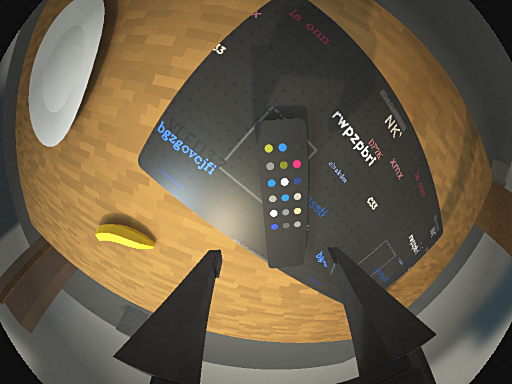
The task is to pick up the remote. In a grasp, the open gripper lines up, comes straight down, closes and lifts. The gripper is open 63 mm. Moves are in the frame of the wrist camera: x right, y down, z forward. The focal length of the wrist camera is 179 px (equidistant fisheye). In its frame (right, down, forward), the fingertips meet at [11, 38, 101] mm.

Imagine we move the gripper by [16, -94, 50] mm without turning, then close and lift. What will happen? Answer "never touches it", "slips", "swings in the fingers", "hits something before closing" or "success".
success

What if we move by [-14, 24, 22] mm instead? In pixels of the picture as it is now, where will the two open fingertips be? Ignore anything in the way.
[210, 273] and [293, 273]

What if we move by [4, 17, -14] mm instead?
[226, 291] and [337, 285]
